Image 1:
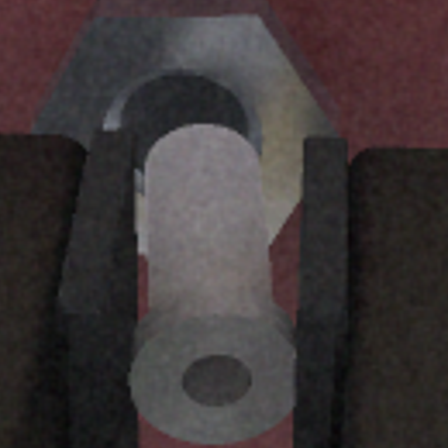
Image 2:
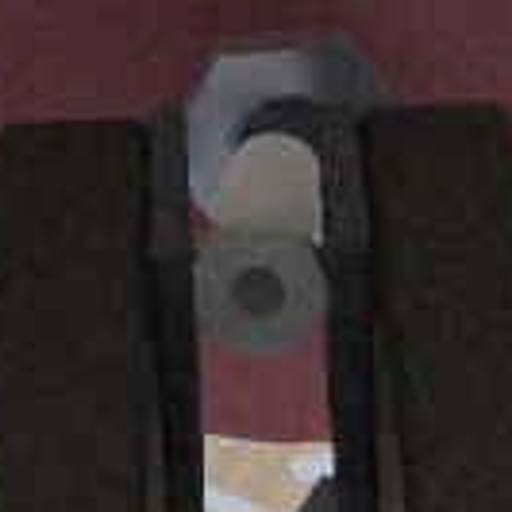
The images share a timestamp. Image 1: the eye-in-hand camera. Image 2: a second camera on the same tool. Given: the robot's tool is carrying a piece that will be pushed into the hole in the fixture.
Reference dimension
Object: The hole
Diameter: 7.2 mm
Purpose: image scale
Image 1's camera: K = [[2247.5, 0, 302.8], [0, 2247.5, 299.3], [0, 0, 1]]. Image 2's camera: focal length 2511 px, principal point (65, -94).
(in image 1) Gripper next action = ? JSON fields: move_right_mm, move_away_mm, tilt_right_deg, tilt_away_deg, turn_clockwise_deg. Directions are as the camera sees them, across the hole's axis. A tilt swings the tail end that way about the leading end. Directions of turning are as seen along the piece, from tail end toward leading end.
{"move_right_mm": -1.2, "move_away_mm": 0.1, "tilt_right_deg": -6, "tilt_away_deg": -5, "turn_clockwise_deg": 0}
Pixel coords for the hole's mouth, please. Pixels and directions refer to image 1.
(183, 138)
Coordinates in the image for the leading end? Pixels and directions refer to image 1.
(202, 171)
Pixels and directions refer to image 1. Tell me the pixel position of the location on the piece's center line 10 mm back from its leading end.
(210, 292)
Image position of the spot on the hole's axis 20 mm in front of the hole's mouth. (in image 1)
(155, 356)
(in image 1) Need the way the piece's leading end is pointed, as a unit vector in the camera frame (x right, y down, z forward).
[-0.08, -0.64, 0.76]
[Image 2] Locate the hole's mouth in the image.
(291, 150)
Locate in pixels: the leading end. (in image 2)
(274, 176)
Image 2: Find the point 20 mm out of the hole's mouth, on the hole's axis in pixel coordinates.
(306, 318)
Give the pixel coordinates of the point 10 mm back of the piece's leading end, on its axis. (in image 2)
(264, 244)
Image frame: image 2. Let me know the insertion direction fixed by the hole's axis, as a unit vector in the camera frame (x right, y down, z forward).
[0.04, -0.40, 0.92]
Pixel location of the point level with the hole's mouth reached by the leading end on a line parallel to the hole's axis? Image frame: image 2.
(272, 151)
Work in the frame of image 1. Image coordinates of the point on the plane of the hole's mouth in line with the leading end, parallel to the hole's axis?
(205, 139)
